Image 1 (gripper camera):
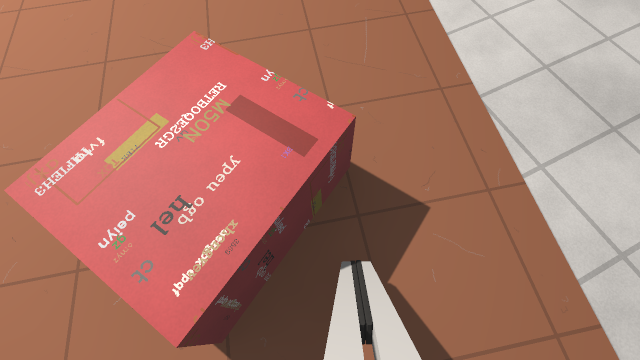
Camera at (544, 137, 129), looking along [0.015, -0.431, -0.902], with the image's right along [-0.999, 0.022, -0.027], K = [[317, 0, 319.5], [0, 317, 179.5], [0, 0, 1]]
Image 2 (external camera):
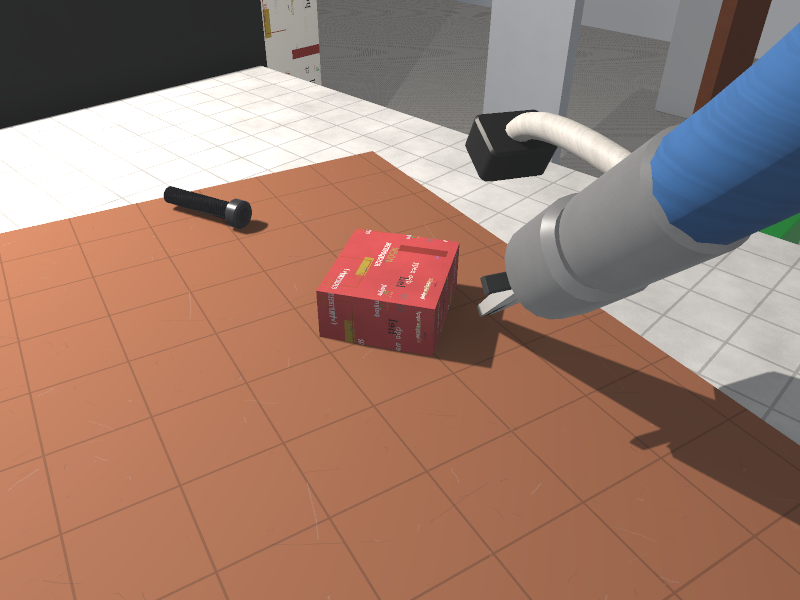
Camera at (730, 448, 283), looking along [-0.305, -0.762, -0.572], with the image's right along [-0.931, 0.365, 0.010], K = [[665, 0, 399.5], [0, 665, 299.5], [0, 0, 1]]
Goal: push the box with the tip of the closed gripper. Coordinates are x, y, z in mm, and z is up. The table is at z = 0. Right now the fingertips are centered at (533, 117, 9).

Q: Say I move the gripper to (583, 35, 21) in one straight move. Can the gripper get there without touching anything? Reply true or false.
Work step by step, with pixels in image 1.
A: Path of the gripper's tip: (355, 268) to (233, 81)
Height above the table: 9 mm to 21 mm
After 24 mm, a finger hits the box at (307, 208).
Answer: false

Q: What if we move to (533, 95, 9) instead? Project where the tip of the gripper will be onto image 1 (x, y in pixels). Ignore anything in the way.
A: (351, 213)
